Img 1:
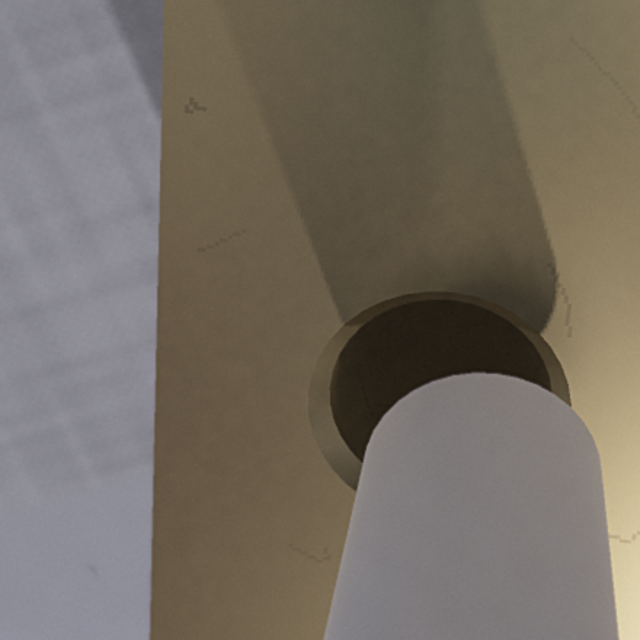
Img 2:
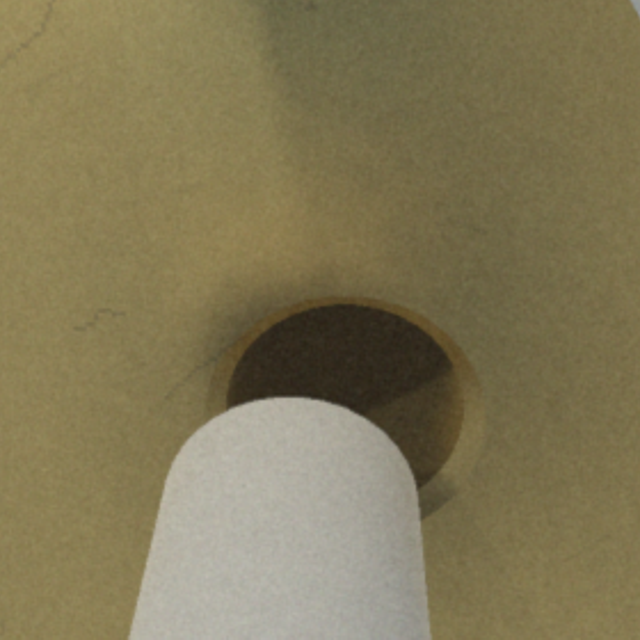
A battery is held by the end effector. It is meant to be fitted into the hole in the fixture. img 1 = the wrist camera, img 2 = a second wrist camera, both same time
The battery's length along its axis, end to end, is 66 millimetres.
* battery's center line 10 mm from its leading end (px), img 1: (477, 567)
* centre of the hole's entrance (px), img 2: (344, 422)
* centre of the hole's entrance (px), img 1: (439, 409)
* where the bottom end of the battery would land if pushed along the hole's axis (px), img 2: (296, 433)
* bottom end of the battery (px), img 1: (482, 474)
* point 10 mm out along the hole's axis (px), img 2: (344, 503)
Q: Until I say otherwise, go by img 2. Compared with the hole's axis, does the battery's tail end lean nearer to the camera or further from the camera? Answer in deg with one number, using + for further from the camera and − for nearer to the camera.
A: 0
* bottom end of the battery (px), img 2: (291, 504)
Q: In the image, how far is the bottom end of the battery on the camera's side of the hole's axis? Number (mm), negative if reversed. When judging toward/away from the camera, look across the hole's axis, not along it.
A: -1.2
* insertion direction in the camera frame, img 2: [0.00, -0.31, 0.95]
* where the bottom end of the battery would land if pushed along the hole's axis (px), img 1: (486, 407)
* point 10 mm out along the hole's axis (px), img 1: (429, 486)
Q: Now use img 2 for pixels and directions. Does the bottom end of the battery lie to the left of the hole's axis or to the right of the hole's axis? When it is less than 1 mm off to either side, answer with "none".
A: left
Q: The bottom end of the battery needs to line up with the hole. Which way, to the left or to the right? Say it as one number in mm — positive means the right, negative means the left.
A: 3.8
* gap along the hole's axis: 8.9 mm
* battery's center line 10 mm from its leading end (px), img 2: (284, 605)
